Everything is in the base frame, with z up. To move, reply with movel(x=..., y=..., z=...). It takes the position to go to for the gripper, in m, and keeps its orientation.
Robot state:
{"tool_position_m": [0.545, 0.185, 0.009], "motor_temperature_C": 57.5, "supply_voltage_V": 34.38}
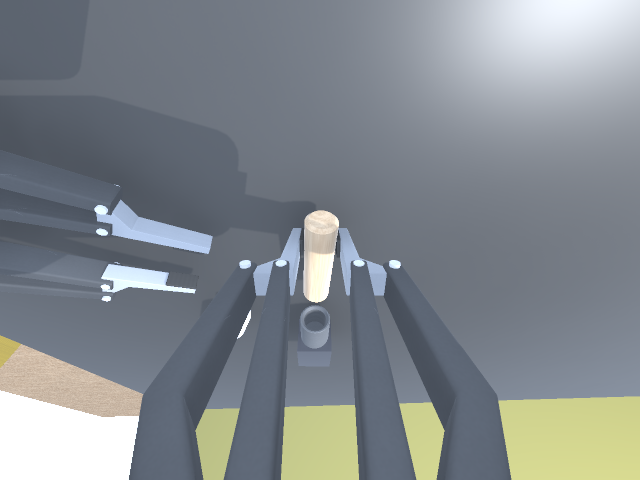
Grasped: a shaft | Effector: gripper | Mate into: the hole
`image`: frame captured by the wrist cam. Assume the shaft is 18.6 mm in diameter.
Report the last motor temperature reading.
57.5 C
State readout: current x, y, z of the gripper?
[0.545, 0.185, 0.009]
